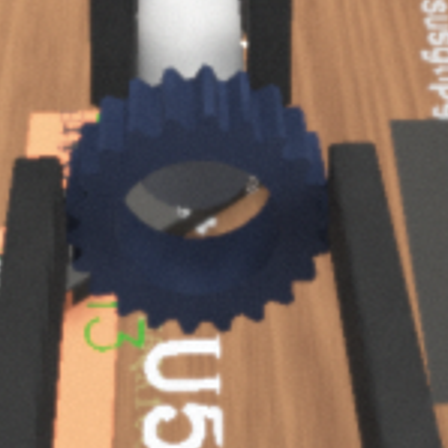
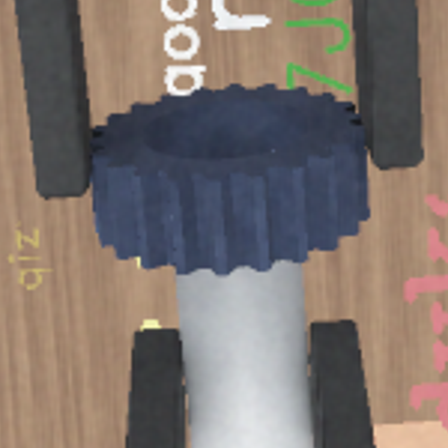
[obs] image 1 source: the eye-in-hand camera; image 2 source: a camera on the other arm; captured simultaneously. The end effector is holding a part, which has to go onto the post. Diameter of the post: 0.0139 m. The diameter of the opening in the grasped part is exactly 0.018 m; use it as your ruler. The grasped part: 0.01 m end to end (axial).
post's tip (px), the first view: [194, 161]
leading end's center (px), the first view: [196, 174]
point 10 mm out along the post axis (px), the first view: [196, 213]
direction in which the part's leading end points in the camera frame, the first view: [-0.04, -0.40, 0.91]
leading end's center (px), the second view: [233, 216]
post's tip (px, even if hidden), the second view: [236, 237]
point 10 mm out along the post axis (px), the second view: [229, 150]
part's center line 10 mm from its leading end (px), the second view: [225, 129]
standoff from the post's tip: 2 mm
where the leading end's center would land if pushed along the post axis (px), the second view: [234, 236]
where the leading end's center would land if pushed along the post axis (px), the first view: [195, 162]

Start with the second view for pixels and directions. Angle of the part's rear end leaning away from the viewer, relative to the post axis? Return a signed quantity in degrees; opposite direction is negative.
0
